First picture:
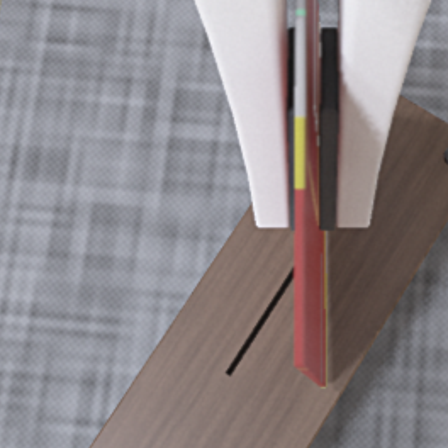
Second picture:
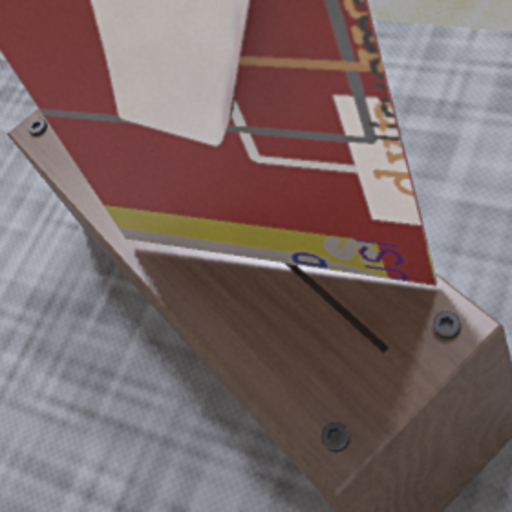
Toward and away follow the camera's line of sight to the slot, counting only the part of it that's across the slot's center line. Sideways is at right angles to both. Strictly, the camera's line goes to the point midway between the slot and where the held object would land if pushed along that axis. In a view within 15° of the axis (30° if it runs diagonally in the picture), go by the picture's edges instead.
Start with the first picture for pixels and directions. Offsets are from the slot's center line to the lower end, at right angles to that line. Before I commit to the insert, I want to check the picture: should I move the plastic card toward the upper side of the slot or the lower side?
Move it toward the lower side in the picture.

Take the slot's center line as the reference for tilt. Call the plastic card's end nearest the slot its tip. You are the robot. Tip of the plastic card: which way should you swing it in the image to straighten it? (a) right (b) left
b

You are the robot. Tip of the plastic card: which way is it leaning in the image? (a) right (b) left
a

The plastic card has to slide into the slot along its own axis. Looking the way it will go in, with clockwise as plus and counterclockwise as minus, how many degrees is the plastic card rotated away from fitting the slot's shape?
-32°

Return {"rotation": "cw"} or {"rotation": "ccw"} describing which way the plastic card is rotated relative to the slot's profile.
{"rotation": "ccw"}

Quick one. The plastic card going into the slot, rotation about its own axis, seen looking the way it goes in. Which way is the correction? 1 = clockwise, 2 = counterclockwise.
1

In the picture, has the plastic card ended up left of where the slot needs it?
No

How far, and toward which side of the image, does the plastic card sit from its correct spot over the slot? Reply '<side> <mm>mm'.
right 3.4mm
